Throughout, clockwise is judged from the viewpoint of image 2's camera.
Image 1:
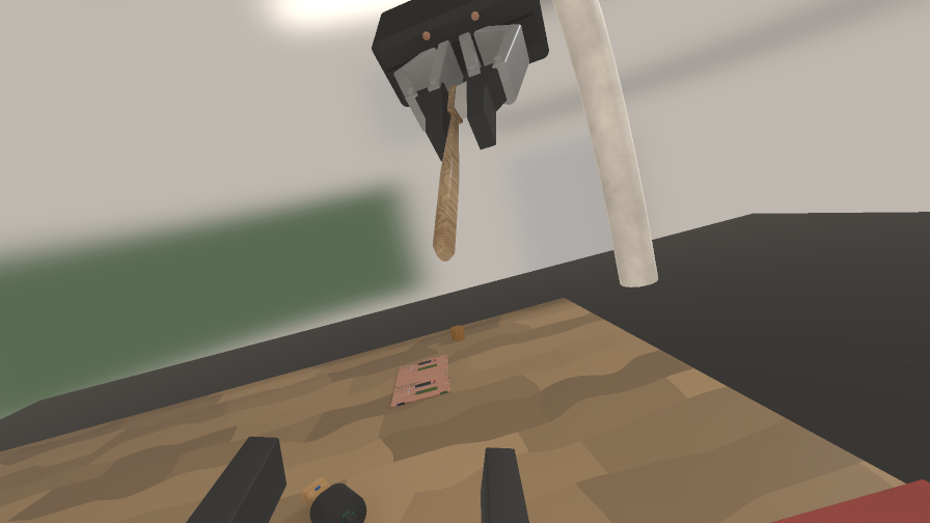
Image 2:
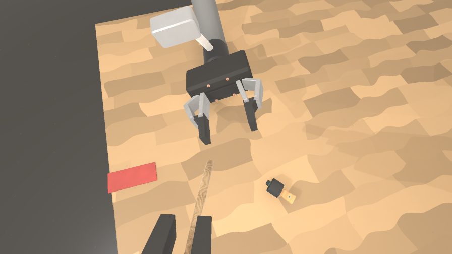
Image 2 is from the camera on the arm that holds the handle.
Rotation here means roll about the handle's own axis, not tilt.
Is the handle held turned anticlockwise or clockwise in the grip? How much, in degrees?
clockwise, 8 deg
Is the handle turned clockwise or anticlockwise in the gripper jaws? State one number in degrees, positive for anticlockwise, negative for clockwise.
-8
